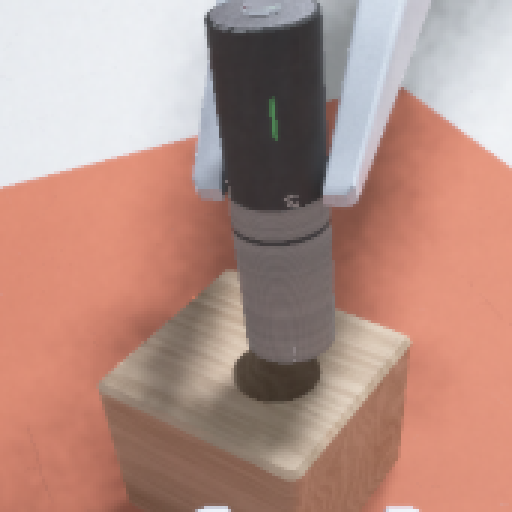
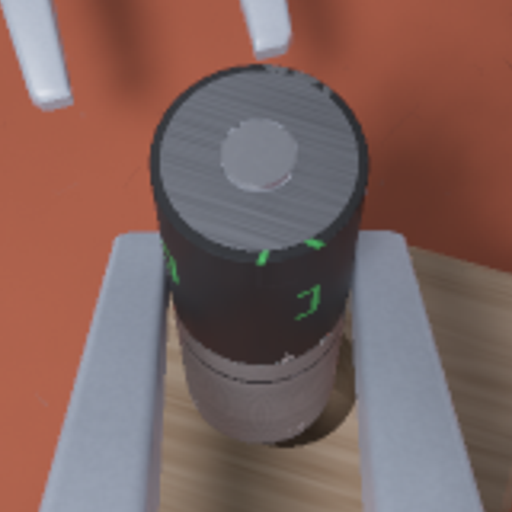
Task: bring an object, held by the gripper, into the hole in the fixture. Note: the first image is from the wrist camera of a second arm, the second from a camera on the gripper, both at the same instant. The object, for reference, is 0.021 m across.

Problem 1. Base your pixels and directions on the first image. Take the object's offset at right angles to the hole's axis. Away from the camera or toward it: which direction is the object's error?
Away from the camera.

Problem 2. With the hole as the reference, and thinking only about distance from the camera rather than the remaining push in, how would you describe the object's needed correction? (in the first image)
Closer to the camera

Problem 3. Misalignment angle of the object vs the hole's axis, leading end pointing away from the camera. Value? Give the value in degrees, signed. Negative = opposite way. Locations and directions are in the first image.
-4

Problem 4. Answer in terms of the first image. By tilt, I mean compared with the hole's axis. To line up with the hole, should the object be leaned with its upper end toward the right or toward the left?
Its upper end should be leaned toward the right.

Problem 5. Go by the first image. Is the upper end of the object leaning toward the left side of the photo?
Yes
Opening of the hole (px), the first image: [276, 371]
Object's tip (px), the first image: [291, 337]
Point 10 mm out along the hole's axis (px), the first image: [274, 339]
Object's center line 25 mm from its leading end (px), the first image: [282, 241]
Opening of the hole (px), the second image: [286, 376]
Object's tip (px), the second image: [260, 370]
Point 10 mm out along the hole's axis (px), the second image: [283, 351]
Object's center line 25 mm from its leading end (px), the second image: [259, 312]
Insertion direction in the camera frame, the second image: [0.08, 0.48, 0.87]
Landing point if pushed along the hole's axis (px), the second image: [264, 392]
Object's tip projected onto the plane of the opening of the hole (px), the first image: [292, 366]
